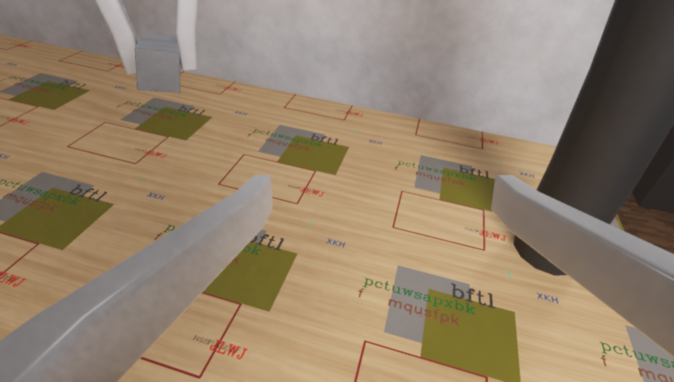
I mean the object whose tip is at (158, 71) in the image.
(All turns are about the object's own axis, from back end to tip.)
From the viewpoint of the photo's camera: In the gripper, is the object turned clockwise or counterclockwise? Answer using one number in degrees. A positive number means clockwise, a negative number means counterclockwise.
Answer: 9

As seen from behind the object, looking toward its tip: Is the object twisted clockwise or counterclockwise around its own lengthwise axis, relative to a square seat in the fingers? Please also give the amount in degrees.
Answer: counterclockwise, 9°
